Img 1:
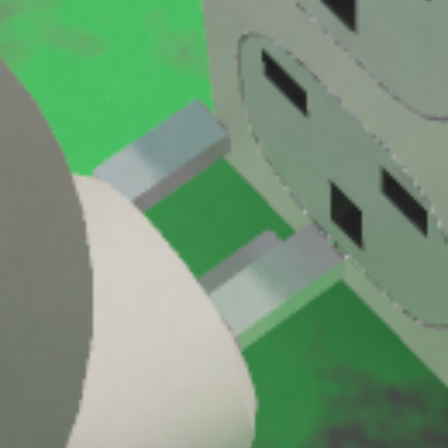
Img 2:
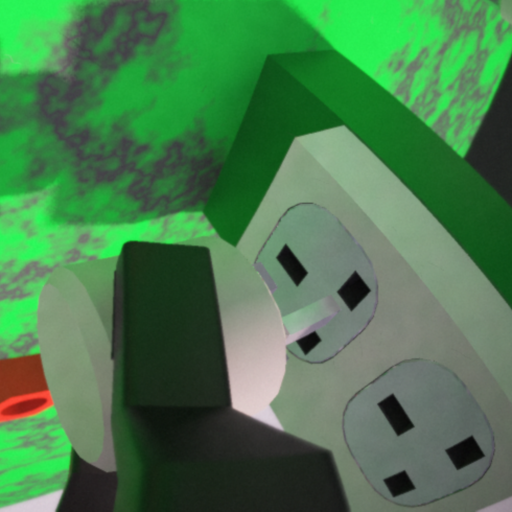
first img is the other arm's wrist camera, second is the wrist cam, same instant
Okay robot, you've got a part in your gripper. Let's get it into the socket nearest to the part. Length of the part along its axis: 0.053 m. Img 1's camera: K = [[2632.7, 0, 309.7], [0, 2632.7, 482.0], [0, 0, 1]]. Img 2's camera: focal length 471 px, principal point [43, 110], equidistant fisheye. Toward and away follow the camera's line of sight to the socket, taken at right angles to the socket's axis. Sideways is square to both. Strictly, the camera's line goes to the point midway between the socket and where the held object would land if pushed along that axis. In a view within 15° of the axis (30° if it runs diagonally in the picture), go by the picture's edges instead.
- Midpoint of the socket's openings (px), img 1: [345, 183]
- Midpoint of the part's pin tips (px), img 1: [278, 224]
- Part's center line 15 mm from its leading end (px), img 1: [179, 294]
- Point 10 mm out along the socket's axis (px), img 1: [282, 230]
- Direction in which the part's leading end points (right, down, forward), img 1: [0.79, -0.58, 0.21]
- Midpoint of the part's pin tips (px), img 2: [282, 303]
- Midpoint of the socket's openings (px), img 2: [308, 287]
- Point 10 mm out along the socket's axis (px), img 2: [280, 301]
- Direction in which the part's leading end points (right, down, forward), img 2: [0.95, -0.07, 0.30]
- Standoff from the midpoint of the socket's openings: 10.1 mm
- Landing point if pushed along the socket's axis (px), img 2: [311, 288]
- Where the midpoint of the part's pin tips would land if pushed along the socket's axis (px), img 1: [342, 177]

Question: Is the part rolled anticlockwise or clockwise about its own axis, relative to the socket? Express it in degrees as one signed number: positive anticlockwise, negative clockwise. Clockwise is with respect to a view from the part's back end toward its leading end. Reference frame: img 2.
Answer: 0

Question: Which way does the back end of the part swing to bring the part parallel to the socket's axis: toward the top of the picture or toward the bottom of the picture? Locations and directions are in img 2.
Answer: Down

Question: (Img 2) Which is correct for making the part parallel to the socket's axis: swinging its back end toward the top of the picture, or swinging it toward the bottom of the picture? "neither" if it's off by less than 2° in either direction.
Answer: Down

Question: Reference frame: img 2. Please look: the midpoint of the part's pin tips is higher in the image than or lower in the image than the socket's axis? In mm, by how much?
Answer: Lower, 0.6 mm
